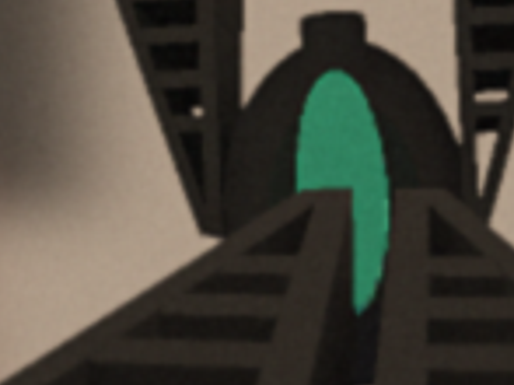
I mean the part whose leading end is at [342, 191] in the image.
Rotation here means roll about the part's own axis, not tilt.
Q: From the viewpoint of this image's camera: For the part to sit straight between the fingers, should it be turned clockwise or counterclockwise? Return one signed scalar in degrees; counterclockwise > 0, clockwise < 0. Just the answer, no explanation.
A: -2
